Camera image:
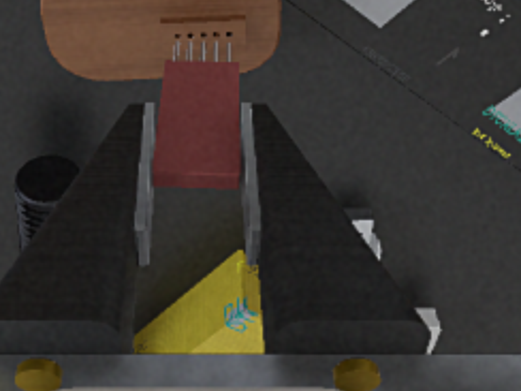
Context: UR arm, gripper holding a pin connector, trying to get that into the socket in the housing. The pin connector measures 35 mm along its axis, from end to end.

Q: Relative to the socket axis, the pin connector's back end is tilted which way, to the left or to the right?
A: left
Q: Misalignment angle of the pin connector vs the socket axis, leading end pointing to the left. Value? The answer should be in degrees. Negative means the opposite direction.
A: -2
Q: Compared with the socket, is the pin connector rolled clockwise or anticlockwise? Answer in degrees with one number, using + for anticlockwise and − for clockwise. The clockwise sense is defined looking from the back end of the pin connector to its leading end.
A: -3
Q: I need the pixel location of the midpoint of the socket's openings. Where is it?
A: (203,35)
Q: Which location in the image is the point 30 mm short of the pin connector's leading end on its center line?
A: (197,156)
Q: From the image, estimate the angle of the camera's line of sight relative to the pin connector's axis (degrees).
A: 38°
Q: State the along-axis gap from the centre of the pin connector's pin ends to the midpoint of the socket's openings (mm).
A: 2.6 mm
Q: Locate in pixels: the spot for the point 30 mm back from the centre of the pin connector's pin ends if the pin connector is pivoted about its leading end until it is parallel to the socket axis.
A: (204,156)
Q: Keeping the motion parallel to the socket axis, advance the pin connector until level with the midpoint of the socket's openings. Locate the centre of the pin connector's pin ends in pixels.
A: (203,35)
